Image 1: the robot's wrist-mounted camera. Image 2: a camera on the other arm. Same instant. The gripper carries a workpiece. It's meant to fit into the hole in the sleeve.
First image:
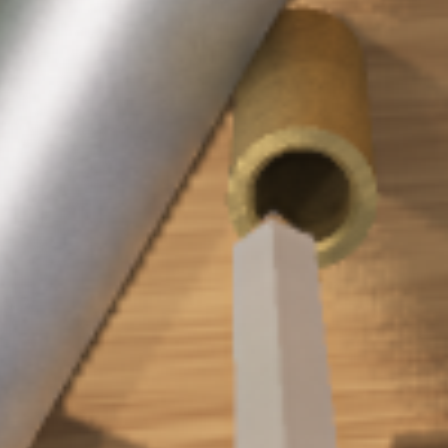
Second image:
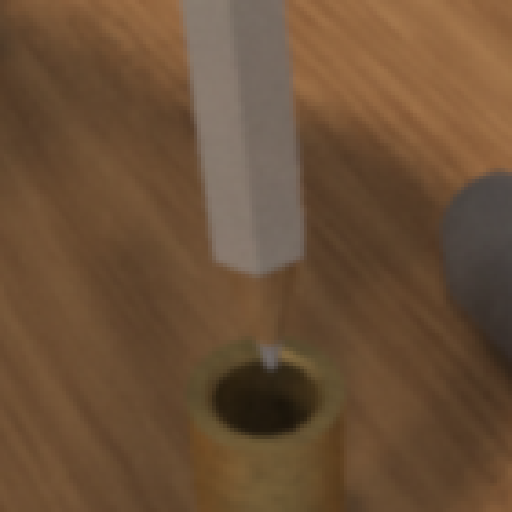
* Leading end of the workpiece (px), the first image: (273, 216)
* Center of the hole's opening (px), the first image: (302, 199)
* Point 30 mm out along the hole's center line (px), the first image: (302, 317)
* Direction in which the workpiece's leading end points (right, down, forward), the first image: [0.00, -0.40, 0.92]
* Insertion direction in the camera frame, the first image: [0.02, -0.42, 0.91]
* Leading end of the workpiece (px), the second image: (272, 365)
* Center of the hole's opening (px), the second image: (265, 391)
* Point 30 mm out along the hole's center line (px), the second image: (250, 113)
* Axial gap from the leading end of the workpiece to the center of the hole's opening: 5.8 mm
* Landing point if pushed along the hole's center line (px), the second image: (274, 413)
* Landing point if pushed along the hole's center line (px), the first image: (273, 196)
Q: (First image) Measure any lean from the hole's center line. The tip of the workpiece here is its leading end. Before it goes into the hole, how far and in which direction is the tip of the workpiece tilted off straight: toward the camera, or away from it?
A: 2° away from the camera
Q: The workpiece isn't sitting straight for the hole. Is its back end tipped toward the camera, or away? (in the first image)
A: Toward
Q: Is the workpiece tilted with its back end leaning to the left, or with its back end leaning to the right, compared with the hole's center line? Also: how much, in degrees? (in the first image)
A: 2° right
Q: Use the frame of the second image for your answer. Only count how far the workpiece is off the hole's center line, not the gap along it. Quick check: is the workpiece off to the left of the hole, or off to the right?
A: It's off to the right.
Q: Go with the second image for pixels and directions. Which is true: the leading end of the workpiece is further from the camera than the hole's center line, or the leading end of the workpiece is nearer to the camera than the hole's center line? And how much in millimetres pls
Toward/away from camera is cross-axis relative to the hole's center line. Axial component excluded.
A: 2.6 mm nearer
